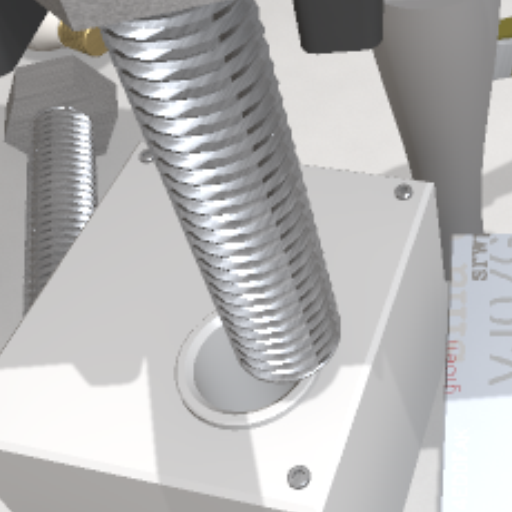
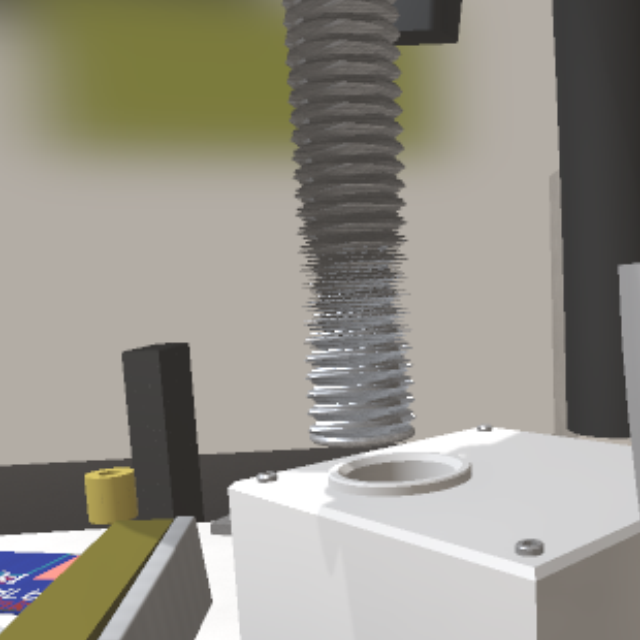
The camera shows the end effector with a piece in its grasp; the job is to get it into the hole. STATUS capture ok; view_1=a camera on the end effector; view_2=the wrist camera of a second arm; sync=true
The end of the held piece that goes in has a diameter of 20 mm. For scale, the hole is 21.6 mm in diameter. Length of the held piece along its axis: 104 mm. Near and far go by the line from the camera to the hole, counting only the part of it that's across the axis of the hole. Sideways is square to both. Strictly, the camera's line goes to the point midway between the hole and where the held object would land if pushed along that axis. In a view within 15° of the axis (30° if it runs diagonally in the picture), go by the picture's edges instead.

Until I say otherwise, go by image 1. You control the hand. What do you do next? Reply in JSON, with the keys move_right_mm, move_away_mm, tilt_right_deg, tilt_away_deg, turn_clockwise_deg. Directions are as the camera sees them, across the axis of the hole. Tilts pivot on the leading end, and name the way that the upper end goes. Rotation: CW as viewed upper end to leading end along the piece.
{"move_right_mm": -8.0, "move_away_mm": 4.9, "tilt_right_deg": 0, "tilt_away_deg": 0, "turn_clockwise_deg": 0}
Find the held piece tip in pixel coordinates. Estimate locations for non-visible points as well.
[289, 338]
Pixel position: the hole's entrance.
[248, 356]
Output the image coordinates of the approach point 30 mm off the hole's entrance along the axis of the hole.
[210, 259]
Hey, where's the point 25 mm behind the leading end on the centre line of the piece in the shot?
[260, 254]
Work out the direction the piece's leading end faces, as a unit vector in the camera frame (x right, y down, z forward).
[0.06, 0.71, 0.70]
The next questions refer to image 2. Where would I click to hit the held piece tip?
[363, 437]
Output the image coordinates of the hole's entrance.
[400, 466]
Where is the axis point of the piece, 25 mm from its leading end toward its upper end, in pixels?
[356, 301]
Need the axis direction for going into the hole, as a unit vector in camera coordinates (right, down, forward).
[0.03, 0.99, 0.14]
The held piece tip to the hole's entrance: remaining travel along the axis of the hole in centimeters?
0.7 cm
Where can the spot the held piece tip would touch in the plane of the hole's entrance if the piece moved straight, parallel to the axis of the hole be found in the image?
[365, 476]
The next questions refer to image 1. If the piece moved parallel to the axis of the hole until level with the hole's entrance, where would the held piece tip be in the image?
[296, 360]
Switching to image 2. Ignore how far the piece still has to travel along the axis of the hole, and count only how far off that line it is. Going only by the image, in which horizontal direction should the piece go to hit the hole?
Rightward
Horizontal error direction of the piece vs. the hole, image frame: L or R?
L
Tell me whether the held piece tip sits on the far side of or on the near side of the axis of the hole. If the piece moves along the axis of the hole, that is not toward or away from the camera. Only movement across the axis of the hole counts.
near side
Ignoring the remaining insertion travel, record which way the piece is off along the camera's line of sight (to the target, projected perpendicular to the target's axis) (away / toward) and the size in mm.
Toward, 7 mm
